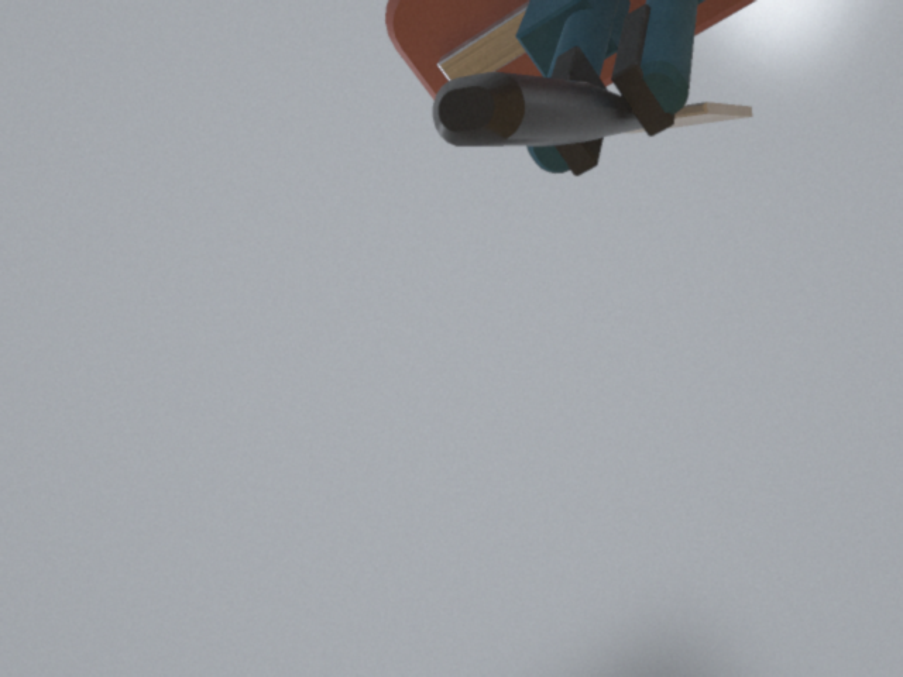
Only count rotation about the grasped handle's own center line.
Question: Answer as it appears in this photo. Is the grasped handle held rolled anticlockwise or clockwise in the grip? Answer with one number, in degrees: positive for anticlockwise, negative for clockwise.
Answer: -20
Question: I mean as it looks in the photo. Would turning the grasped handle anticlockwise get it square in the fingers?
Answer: yes
